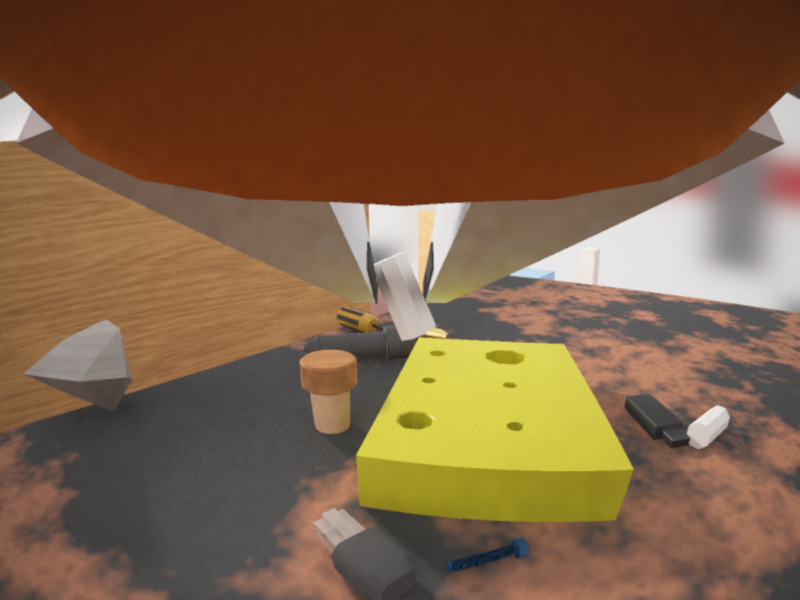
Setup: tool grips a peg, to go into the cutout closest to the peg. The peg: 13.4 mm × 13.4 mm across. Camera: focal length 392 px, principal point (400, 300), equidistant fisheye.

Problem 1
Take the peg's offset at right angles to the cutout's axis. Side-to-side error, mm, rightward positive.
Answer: 0.8 mm

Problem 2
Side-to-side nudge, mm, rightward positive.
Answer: -0.8 mm

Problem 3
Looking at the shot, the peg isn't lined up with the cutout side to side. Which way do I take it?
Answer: Left

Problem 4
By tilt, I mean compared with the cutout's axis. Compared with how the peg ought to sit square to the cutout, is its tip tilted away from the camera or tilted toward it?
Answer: Toward it

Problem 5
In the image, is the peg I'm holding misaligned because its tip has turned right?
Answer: Yes

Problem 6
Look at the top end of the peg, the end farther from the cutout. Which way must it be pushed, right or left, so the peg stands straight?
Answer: Right

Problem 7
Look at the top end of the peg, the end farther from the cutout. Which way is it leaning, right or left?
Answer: Left
